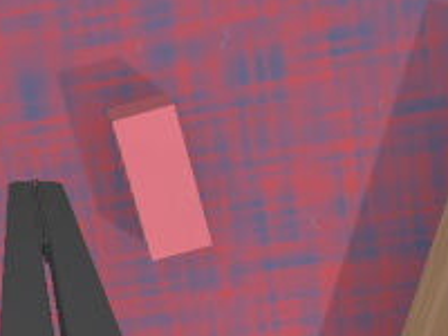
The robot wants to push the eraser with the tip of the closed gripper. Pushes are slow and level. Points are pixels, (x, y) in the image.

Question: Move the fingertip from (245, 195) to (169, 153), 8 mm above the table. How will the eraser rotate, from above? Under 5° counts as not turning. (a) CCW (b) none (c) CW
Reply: a

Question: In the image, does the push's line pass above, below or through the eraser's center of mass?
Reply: Above it

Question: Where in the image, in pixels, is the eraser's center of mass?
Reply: (159, 176)

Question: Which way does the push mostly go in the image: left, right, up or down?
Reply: left
